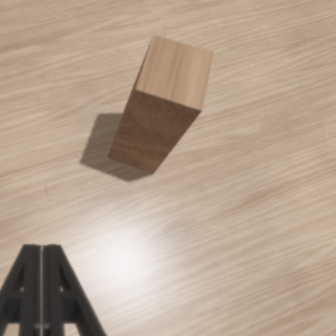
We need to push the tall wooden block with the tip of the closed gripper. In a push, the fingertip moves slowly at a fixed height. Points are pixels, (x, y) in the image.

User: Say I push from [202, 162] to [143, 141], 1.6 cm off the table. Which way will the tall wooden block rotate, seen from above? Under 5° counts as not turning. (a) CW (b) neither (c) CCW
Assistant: a
